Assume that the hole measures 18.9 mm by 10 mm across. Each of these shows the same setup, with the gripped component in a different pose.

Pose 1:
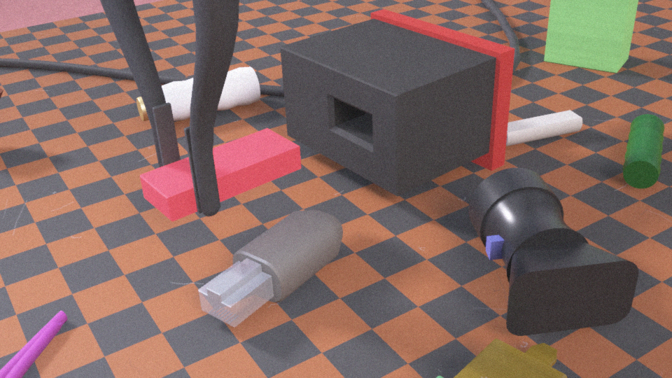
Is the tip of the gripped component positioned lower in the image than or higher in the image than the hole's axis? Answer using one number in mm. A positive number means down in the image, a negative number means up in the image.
0.0
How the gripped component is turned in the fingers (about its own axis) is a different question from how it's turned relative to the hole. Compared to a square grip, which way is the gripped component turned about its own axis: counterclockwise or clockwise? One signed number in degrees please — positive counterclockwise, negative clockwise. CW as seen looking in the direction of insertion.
0
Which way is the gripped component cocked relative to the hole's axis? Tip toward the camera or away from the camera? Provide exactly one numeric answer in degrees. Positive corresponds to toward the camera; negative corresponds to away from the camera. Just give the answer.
0
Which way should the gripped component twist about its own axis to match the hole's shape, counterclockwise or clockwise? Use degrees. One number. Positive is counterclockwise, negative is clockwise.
0
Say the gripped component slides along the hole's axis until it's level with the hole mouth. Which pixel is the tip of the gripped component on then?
(349, 122)
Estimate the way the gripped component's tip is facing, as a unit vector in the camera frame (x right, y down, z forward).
[0.78, -0.35, 0.52]

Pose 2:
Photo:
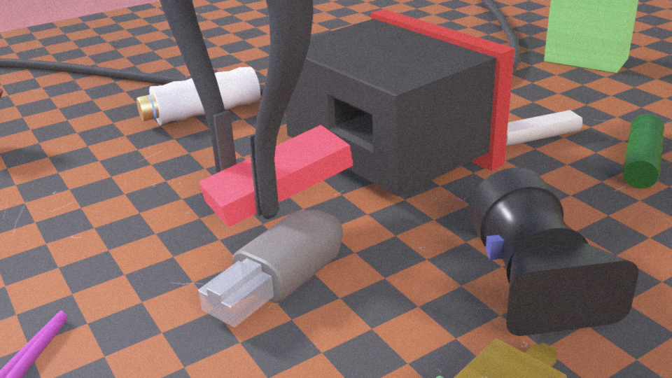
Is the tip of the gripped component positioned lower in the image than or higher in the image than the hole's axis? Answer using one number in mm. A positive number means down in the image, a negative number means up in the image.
4.9
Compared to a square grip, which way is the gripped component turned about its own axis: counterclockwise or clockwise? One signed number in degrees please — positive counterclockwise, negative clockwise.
1
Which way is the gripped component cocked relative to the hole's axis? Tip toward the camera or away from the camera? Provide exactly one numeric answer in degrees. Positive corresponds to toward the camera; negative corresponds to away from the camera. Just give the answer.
11
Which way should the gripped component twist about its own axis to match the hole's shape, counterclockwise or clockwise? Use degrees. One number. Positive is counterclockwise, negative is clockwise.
0
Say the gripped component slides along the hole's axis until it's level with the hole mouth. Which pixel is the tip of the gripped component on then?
(360, 135)
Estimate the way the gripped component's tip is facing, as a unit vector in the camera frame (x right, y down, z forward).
[0.83, -0.42, 0.35]

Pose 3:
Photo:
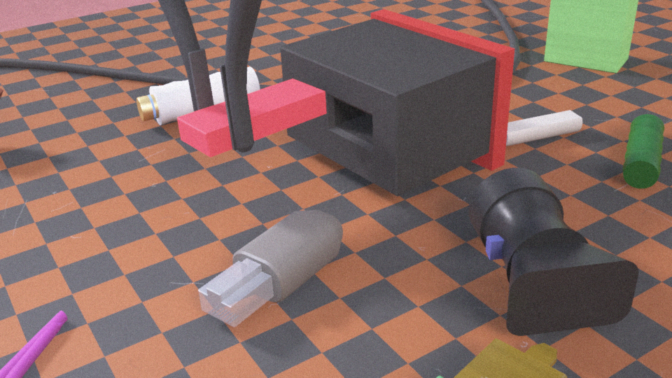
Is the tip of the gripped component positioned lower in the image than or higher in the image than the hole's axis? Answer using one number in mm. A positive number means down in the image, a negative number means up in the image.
-12.2
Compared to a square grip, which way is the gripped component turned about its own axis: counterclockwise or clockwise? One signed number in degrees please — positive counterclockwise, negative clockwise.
-1
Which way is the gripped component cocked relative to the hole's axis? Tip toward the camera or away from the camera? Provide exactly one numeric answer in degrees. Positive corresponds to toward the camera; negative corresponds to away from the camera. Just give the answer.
-1
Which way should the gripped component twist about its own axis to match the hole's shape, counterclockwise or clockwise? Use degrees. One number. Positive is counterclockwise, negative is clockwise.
-2
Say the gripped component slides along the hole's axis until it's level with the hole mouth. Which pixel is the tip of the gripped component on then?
(327, 89)
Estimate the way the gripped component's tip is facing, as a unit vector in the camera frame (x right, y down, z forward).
[0.76, -0.35, 0.54]

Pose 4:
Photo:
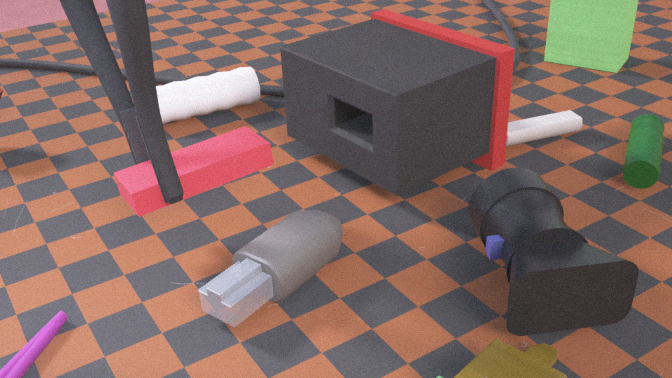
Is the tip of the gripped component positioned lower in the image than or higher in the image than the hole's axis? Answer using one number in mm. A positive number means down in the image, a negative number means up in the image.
-3.5
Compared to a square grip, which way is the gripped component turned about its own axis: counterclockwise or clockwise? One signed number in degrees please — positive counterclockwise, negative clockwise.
-14
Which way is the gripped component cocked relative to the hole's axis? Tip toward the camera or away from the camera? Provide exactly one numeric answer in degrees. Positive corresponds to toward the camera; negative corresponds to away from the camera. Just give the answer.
7
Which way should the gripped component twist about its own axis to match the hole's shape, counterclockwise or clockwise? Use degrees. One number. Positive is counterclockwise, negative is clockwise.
-3
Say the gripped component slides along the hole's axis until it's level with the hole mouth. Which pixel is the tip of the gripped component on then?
(333, 117)
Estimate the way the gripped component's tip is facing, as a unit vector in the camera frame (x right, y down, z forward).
[0.84, -0.35, 0.42]

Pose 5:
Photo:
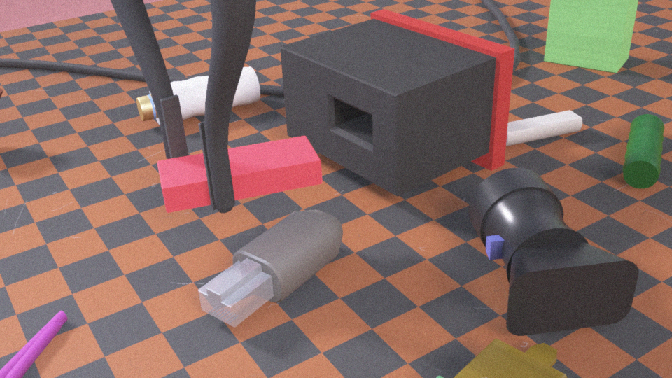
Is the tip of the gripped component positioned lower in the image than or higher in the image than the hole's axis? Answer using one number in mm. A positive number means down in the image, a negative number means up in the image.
6.2
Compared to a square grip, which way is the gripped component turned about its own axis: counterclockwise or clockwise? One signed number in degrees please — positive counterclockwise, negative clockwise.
0
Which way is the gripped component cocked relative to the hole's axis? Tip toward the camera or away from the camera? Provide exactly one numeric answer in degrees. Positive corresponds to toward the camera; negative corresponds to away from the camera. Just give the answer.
19
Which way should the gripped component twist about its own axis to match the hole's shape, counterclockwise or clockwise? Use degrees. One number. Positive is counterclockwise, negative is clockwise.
-1
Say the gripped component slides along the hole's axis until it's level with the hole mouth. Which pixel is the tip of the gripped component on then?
(381, 131)
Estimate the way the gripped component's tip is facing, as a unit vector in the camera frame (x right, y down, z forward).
[0.96, -0.18, 0.22]

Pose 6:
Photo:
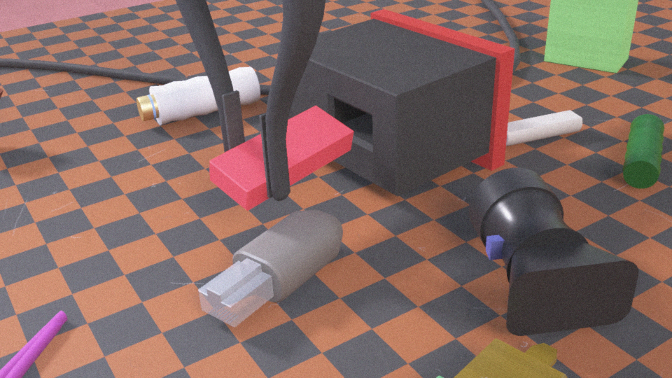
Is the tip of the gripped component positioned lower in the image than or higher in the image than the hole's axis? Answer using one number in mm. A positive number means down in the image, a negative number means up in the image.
-0.4
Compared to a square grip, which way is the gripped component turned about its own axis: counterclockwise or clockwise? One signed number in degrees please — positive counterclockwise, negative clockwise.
-15
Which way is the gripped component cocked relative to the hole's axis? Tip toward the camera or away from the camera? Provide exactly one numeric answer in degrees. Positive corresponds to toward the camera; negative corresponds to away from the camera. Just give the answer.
-5
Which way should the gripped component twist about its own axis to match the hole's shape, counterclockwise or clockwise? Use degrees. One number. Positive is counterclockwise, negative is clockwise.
15
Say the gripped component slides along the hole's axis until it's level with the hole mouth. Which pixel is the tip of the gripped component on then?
(349, 121)
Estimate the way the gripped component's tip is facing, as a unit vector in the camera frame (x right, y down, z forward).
[0.69, -0.43, 0.58]

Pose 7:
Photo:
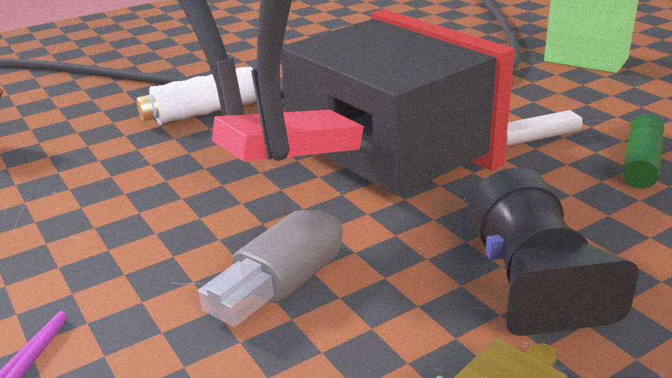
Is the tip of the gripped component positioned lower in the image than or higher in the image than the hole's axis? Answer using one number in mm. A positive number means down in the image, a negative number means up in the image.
1.4
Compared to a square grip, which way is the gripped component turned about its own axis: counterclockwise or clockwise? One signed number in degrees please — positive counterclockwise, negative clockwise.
-9
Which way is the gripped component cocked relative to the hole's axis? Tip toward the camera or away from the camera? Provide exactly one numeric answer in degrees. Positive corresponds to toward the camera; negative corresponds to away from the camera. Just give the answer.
-8
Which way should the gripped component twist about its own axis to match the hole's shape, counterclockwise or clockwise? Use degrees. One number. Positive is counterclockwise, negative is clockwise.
0
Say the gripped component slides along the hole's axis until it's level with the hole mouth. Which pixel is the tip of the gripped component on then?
(355, 124)
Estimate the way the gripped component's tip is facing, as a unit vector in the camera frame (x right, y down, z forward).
[0.76, -0.12, 0.64]
